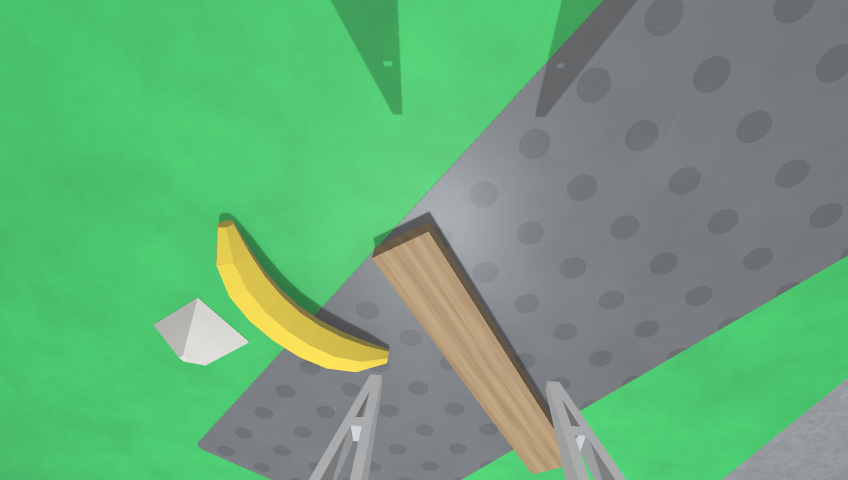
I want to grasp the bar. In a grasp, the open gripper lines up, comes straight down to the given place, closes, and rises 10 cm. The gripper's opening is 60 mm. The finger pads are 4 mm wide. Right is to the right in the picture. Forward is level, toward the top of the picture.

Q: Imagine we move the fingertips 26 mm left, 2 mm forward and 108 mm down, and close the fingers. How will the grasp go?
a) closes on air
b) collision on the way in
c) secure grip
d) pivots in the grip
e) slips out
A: e

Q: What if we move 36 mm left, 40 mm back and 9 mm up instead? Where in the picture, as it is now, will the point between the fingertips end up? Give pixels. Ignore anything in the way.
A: [370, 463]

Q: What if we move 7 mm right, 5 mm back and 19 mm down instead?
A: [477, 352]
